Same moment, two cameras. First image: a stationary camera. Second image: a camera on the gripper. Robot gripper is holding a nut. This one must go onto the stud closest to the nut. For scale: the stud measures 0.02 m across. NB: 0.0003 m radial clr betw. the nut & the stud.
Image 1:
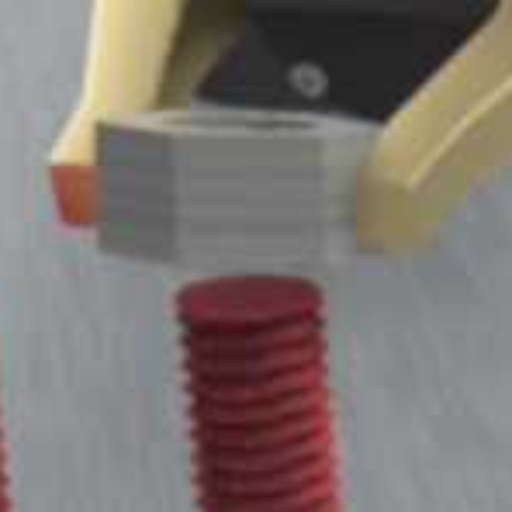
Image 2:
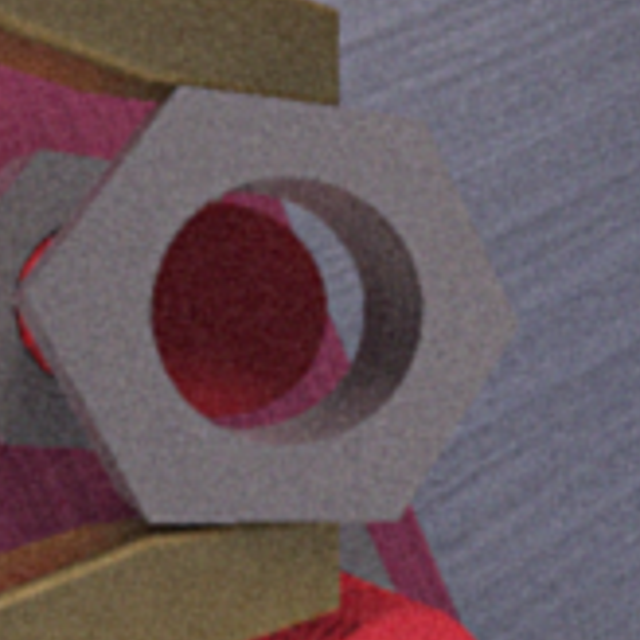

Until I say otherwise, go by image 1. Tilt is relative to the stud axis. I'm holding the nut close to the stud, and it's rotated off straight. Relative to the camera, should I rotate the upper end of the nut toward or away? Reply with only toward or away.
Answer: toward
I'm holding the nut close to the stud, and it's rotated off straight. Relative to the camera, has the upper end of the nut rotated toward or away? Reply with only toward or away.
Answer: away
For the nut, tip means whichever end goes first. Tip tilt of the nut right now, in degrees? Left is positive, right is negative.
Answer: +4°
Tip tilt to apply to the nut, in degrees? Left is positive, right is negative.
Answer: -4°
